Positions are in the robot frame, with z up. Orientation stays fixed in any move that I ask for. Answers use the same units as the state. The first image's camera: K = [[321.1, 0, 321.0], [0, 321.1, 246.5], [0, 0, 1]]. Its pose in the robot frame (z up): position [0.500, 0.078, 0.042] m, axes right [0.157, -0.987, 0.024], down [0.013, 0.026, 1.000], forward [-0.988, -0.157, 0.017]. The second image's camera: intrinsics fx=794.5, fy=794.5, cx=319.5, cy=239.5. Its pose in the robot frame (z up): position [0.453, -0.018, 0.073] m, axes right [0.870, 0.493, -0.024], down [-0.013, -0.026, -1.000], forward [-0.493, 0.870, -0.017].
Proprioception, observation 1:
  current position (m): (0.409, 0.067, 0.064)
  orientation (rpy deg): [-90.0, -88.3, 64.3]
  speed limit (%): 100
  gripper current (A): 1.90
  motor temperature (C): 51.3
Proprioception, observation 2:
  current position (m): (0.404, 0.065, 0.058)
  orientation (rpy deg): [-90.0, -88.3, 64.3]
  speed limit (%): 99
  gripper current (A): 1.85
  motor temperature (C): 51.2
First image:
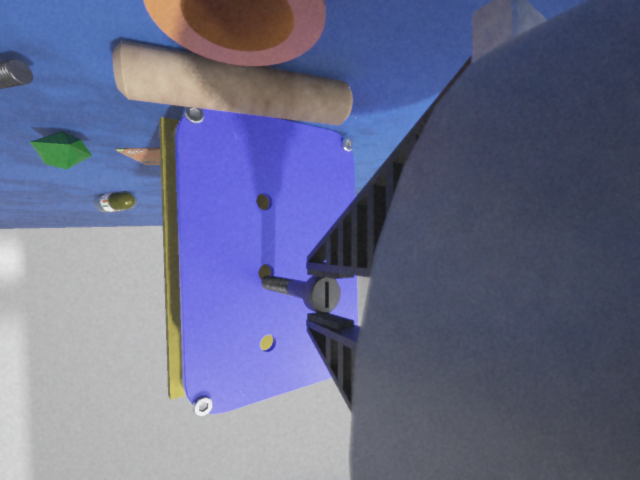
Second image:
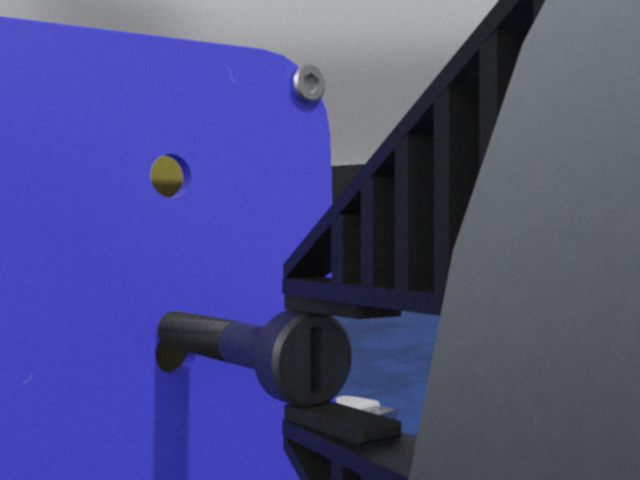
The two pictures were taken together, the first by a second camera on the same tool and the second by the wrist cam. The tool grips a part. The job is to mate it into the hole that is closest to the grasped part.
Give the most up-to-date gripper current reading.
1.85 A

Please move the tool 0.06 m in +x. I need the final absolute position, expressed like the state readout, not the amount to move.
(0.464, 0.065, 0.058)

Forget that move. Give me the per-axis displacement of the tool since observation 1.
(-0.005, -0.002, -0.006)
